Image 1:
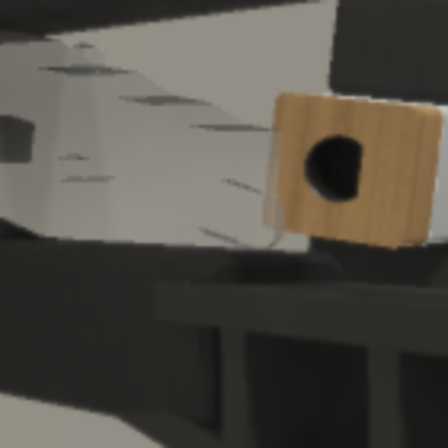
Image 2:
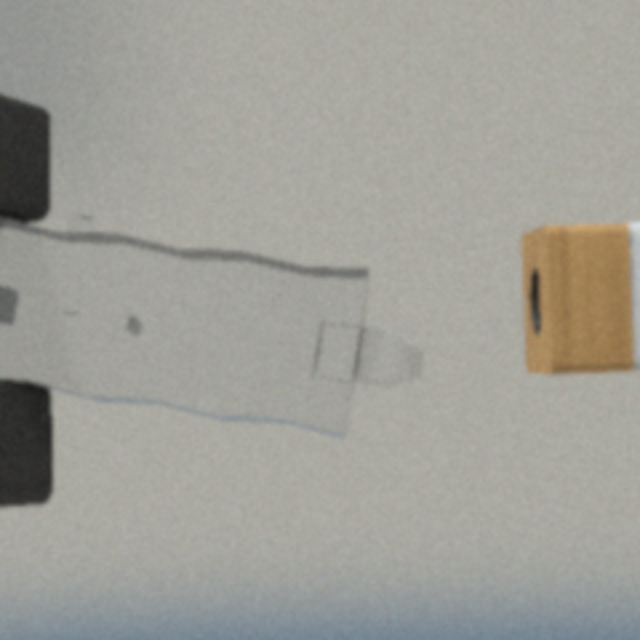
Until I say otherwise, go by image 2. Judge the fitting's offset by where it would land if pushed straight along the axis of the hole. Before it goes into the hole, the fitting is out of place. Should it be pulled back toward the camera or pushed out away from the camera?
Pulled back
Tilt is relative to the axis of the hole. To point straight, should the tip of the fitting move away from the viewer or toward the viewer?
away
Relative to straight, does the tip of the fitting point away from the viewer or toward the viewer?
toward
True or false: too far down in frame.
True
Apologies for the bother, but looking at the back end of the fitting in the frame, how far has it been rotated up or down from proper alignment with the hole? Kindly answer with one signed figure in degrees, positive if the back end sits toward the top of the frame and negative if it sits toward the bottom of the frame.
+10°
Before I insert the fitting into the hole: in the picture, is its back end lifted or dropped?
Lifted
